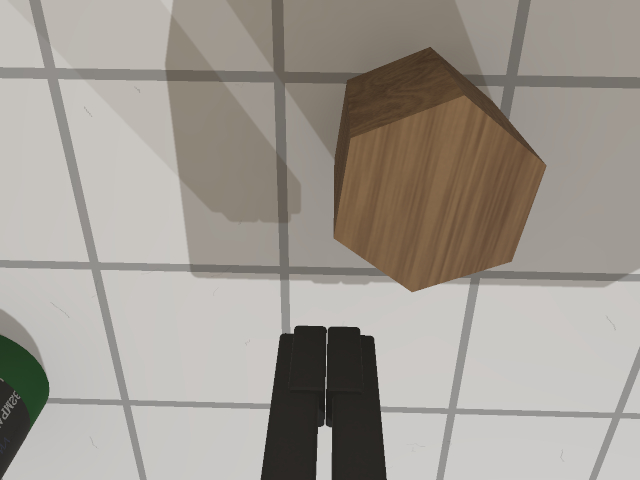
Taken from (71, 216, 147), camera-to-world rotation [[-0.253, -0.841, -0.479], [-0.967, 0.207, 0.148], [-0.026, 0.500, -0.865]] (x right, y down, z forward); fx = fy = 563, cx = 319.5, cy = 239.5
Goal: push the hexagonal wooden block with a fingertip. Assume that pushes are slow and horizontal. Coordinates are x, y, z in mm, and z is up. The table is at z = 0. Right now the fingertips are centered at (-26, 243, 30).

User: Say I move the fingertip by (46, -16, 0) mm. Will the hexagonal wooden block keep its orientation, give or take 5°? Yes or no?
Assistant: No
